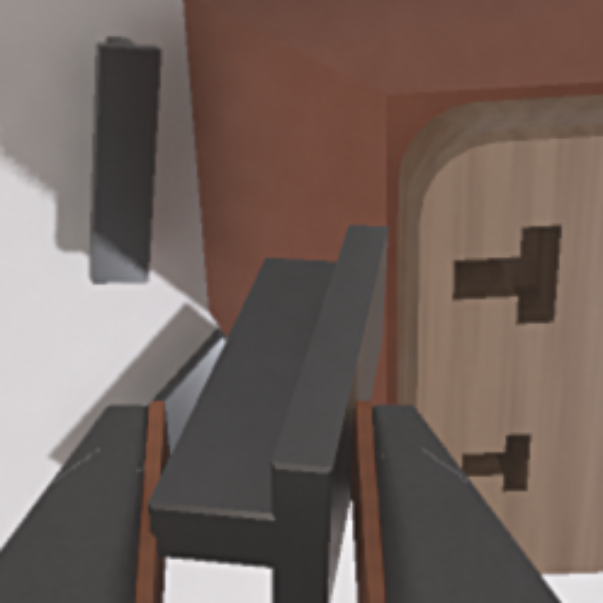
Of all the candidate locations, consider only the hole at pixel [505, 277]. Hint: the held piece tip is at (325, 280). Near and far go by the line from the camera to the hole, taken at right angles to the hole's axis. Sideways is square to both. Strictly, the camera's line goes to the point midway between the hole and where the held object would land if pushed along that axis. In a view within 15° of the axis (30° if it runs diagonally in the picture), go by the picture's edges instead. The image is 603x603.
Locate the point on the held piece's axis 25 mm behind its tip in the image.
(294, 370)

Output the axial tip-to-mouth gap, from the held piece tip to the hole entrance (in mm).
33

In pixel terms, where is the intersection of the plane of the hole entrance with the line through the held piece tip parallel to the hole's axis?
(313, 192)

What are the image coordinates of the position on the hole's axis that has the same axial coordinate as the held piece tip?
(554, 378)

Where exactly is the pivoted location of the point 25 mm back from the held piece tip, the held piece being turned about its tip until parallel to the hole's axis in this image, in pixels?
(337, 375)

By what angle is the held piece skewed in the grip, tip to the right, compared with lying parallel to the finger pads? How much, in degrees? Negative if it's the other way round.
10

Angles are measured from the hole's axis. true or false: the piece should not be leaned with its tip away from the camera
true

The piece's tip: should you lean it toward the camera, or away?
toward

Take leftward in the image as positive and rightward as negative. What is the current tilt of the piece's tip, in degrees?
-9°

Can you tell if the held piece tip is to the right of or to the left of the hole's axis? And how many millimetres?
22 mm left

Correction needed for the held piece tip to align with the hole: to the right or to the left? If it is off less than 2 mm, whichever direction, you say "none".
Right

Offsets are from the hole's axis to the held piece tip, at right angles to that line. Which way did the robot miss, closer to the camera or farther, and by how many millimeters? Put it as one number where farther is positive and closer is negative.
-22 mm

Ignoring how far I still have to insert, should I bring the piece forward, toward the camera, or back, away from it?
I should bring it back.
